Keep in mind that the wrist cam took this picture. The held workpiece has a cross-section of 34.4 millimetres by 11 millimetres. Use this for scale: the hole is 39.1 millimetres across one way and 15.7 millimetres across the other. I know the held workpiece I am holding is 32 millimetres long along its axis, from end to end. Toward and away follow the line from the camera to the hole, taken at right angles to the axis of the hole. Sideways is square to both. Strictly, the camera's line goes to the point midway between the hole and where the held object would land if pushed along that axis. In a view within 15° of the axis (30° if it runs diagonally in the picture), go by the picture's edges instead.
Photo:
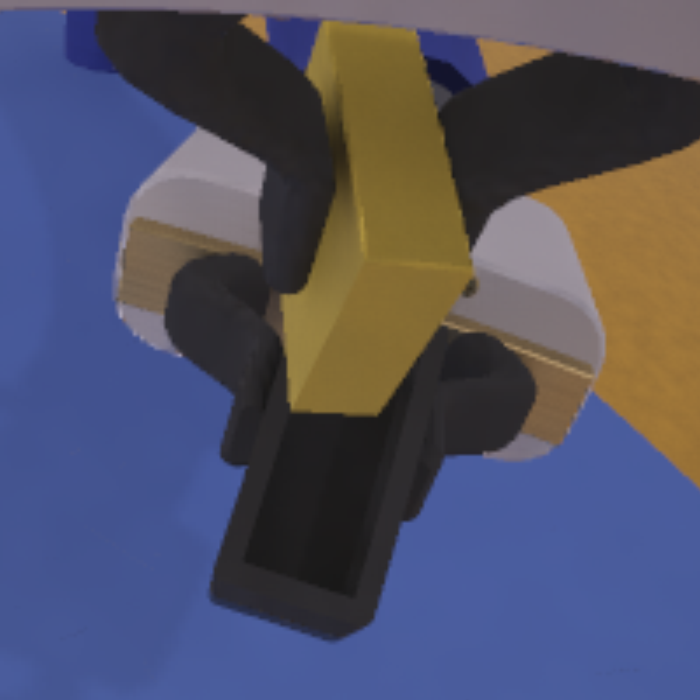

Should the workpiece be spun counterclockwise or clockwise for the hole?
Clockwise
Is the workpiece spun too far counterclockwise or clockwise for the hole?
Counterclockwise
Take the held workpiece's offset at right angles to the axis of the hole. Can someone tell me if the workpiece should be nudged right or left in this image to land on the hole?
It should be nudged right.
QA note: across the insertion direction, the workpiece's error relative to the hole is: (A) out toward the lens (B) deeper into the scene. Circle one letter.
B
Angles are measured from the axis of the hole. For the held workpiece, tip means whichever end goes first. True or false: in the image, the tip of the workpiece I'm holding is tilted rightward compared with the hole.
False
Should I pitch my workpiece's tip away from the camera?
Yes.
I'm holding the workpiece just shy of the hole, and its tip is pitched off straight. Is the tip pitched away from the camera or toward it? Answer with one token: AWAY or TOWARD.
TOWARD
